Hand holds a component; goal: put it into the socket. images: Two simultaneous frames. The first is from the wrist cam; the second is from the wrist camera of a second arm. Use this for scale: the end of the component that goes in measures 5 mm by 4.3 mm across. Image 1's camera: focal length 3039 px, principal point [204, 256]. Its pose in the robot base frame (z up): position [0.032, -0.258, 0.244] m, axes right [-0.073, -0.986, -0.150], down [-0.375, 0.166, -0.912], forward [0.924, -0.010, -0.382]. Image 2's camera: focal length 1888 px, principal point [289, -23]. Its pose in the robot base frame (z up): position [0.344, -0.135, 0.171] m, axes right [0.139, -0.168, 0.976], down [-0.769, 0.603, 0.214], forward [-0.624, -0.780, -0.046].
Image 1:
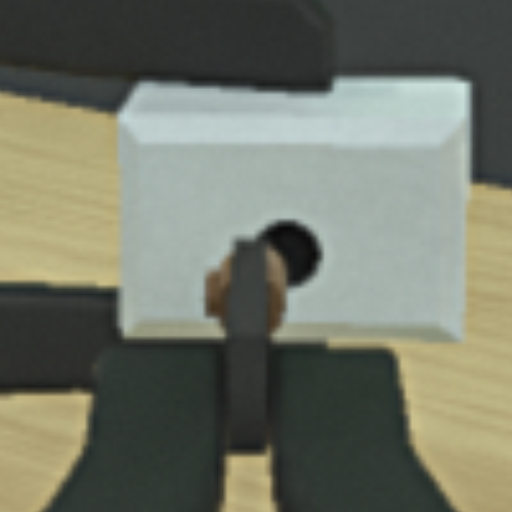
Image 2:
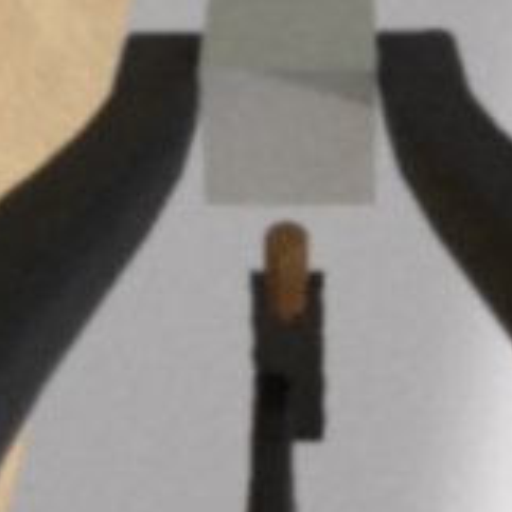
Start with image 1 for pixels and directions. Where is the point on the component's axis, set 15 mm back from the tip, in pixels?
[249, 335]

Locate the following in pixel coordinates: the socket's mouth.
[286, 254]

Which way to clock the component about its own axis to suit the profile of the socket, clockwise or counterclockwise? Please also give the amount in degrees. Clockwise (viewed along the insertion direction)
0°

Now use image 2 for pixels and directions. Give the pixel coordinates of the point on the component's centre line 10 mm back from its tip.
[287, 310]

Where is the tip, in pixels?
[285, 235]

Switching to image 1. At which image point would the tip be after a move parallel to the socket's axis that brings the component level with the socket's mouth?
[263, 244]

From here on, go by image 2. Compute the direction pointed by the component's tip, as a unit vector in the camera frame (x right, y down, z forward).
[-0.02, -0.84, -0.55]

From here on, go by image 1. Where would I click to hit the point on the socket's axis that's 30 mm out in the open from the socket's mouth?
[247, 373]

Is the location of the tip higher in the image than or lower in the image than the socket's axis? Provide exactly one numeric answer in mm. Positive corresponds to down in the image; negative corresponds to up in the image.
-0.6

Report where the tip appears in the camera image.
[251, 276]

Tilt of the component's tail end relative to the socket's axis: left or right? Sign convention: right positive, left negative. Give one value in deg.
4

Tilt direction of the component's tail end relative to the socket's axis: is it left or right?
right

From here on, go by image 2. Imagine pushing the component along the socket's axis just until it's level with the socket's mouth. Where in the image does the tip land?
[284, 157]

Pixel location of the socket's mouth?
[278, 148]

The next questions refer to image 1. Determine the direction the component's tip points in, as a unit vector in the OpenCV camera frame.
[0.03, -0.23, 0.97]

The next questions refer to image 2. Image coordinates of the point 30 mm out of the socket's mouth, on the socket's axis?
[282, 388]

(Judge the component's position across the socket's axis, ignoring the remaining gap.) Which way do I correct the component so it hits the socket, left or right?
left

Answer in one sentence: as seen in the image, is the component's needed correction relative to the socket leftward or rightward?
Its needed correction is leftward.
